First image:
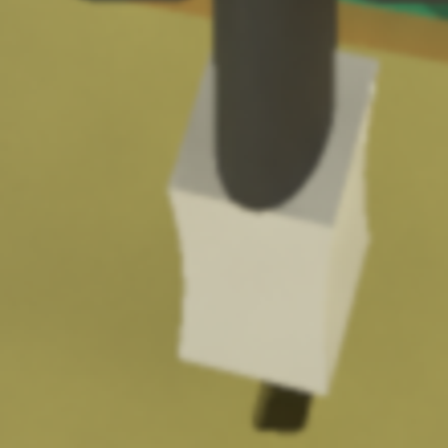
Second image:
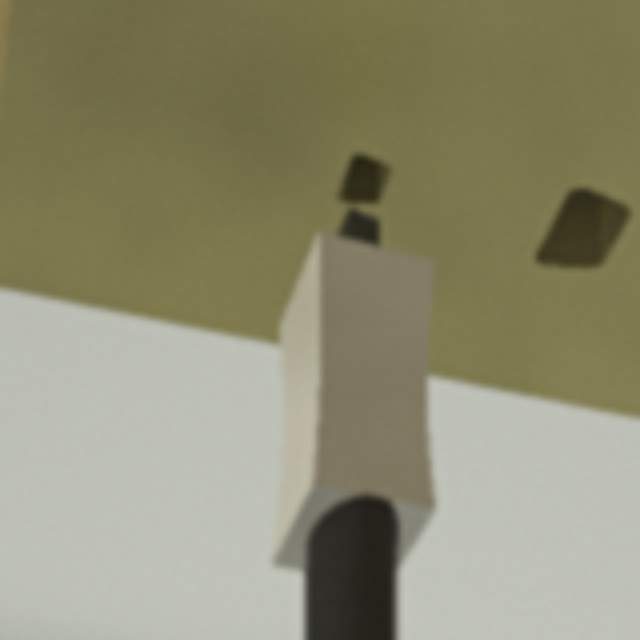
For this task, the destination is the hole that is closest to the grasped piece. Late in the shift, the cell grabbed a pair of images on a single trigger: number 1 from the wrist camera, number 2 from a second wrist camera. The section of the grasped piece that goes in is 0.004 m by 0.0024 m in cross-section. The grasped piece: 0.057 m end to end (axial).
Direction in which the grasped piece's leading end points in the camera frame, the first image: [0.03, 0.57, 0.82]
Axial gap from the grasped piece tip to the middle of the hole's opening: 5.3 mm
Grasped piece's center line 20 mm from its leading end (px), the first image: [275, 165]
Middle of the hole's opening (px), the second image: [365, 181]
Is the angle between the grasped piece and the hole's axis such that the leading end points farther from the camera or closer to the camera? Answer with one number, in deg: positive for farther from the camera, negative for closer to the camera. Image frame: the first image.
0
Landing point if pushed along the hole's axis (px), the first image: [274, 381]
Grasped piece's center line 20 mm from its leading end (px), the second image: [352, 482]
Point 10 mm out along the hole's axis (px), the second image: [363, 298]
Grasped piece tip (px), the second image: [356, 231]
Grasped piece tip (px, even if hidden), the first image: [274, 340]
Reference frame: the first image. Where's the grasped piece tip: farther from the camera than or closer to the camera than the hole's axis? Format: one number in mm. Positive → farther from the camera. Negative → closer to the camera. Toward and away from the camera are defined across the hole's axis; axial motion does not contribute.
+0.9
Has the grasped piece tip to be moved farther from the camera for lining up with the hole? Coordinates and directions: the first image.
No
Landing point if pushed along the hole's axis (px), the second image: [357, 170]
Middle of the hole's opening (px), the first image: [284, 397]
